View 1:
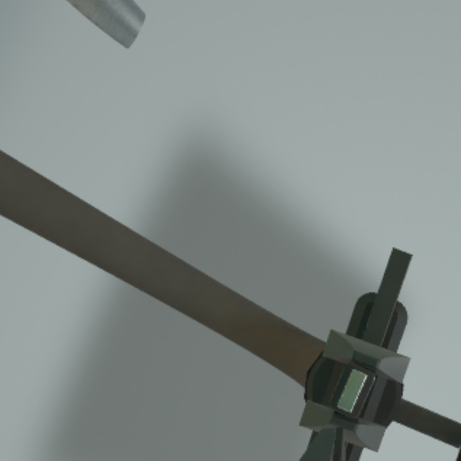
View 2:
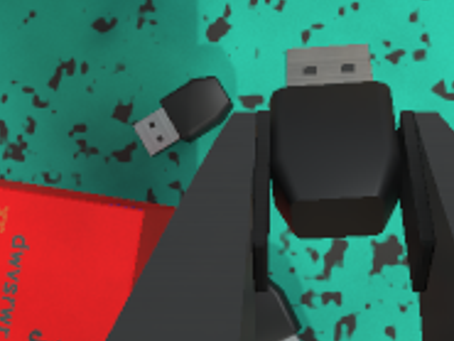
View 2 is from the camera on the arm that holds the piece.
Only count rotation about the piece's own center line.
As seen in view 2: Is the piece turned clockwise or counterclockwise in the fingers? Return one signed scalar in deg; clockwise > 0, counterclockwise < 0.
-5
